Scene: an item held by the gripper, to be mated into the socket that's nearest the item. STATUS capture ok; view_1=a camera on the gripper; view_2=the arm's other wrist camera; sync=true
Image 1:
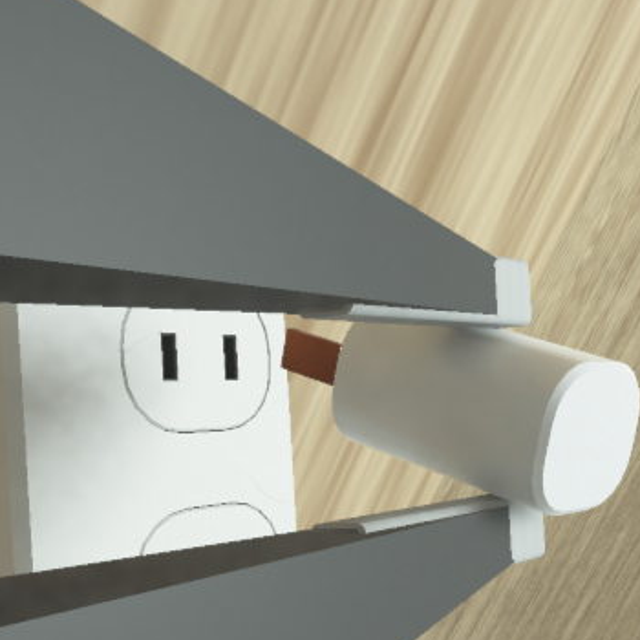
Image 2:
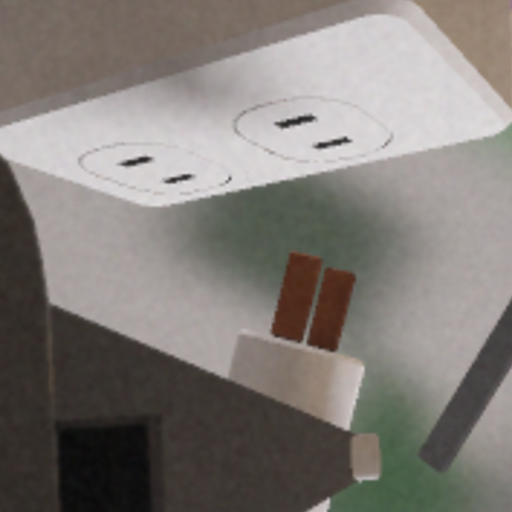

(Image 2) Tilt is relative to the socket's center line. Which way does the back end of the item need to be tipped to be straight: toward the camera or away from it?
The back end needs to be tipped toward the camera.
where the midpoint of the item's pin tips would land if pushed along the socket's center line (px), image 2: (319, 137)
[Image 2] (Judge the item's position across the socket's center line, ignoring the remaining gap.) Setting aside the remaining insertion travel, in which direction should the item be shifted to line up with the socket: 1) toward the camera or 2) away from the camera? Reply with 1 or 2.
1
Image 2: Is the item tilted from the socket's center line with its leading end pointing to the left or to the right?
right
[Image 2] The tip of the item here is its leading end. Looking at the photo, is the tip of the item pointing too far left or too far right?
It's pointing too far right.
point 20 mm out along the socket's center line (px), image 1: (291, 348)
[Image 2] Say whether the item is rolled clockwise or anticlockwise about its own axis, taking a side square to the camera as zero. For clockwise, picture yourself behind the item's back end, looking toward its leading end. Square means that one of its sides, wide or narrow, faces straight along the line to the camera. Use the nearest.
anticlockwise
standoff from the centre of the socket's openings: 23.2 mm
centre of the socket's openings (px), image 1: (201, 357)
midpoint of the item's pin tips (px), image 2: (324, 262)
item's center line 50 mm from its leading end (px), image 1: (572, 432)
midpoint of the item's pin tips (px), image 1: (316, 348)
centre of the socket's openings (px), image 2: (314, 133)
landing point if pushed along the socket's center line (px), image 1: (211, 358)
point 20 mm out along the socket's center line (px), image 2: (318, 243)
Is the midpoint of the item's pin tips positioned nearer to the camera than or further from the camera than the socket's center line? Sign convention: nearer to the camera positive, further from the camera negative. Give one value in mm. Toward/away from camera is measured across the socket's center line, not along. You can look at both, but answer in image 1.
-2.2
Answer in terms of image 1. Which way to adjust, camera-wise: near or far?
Near.
